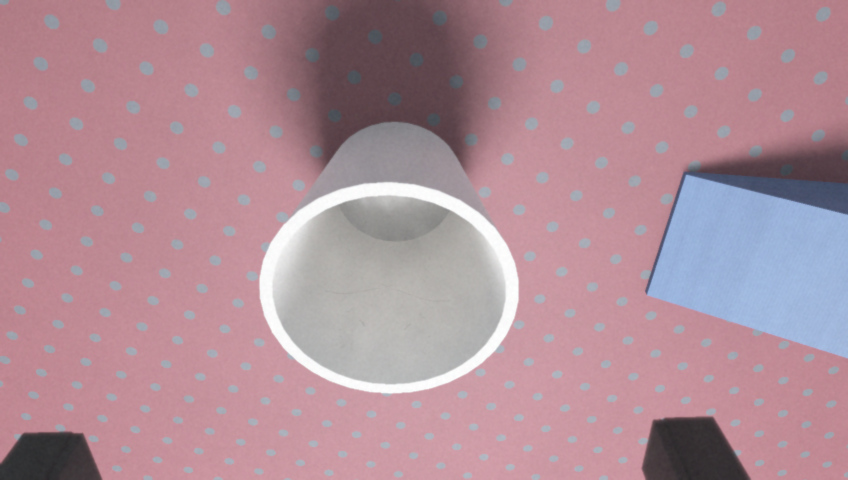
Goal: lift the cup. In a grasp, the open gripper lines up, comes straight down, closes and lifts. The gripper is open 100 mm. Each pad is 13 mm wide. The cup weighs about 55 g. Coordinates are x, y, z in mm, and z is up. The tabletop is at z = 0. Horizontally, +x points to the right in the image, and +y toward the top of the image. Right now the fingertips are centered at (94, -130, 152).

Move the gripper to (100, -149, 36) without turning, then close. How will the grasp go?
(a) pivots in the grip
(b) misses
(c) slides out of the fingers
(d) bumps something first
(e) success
e

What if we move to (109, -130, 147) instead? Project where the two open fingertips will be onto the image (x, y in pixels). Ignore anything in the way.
(184, 431) and (715, 418)

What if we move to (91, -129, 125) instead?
(129, 355) and (592, 345)

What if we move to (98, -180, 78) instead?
(243, 376) and (557, 368)
